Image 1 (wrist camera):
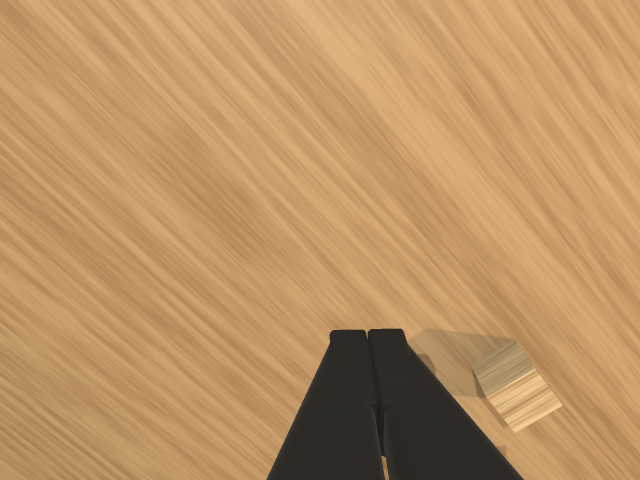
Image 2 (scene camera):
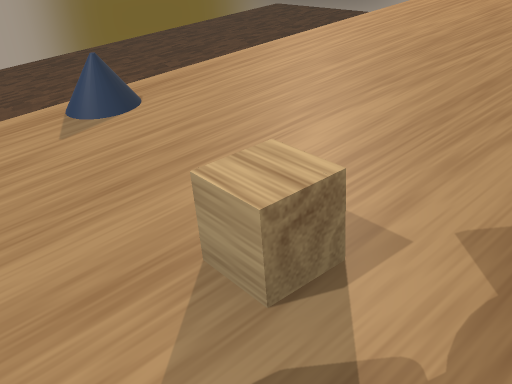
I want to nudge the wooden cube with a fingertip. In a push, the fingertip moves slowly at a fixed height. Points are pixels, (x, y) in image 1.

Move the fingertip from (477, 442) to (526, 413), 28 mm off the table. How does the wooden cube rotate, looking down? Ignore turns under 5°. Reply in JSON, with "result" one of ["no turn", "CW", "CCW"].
{"result": "CCW"}
